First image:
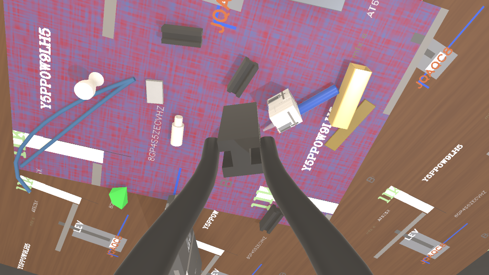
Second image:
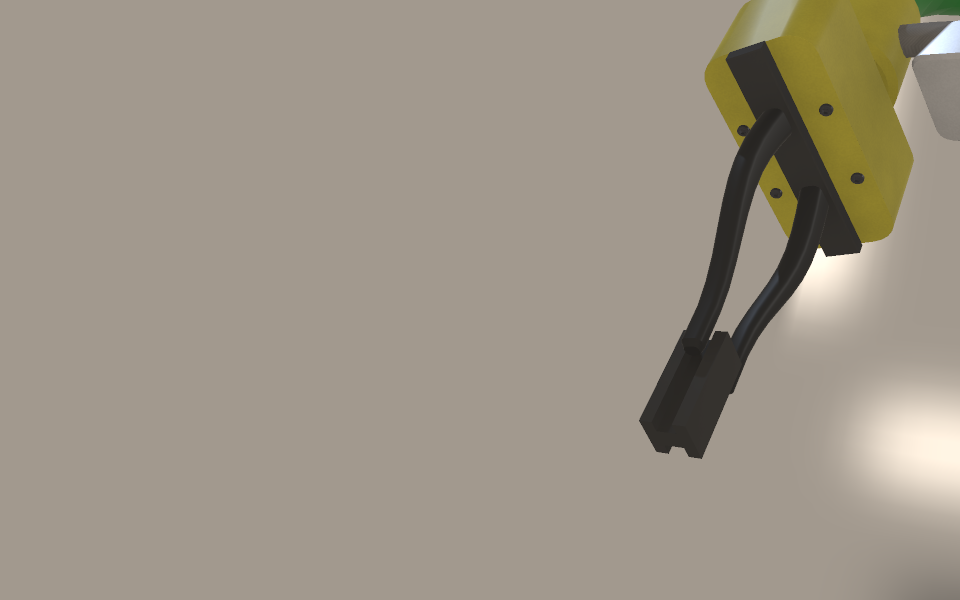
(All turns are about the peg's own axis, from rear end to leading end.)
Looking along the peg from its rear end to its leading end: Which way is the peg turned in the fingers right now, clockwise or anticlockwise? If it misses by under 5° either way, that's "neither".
anticlockwise

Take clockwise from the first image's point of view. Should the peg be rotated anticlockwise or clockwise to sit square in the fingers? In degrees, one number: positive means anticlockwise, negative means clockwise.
-7

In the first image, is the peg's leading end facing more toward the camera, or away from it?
away
